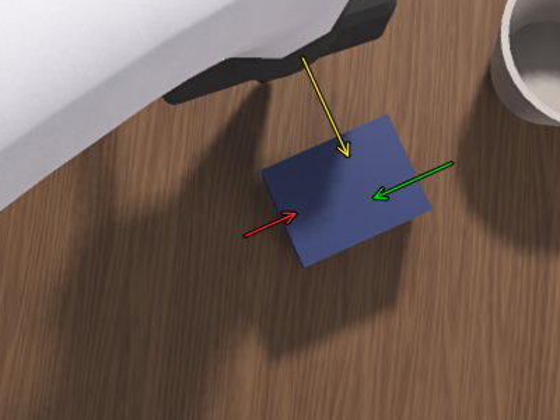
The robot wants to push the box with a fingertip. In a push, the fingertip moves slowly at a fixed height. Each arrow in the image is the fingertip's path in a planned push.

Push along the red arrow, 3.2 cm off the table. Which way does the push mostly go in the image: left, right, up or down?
right

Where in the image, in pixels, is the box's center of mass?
(341, 193)

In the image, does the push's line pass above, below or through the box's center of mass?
Through it

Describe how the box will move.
It slides along with almost no turn.
